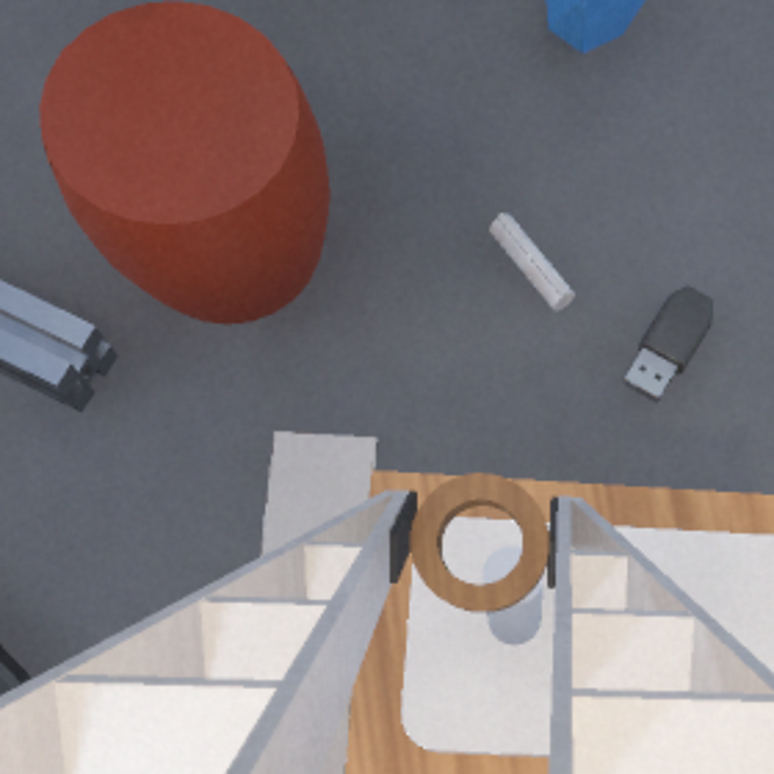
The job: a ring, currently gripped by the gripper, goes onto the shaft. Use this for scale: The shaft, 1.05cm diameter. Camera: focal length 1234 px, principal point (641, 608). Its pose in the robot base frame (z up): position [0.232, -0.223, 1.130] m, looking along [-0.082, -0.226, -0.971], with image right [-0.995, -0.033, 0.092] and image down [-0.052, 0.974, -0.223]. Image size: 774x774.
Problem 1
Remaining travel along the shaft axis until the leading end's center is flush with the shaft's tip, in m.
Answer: Unclear when looking along the axis: probably 0.0230 to 0.0450 m. A look from the side would settle it.
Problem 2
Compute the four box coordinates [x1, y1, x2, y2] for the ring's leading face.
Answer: [416, 481, 549, 612]
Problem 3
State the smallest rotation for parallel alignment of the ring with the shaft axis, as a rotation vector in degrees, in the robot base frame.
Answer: [10, -1, 0]
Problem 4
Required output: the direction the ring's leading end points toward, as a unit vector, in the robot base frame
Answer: [-0.02, -0.18, -0.98]
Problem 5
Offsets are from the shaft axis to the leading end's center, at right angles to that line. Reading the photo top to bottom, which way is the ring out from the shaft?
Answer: Toward the bottom
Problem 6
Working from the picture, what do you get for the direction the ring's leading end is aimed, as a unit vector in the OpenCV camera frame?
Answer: [-0.07, 0.05, 1.00]
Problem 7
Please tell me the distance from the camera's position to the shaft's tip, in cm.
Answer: 21.2 cm
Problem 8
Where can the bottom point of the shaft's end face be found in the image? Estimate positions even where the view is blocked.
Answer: (512, 605)
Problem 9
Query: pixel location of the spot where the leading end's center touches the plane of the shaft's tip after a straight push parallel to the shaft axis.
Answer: (489, 595)
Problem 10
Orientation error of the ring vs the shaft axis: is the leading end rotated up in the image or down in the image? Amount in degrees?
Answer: 10° up
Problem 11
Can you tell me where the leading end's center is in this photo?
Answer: (483, 546)
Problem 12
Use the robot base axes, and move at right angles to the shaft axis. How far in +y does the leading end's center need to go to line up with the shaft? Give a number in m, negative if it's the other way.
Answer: -0.0038
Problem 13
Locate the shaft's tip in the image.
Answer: (513, 575)
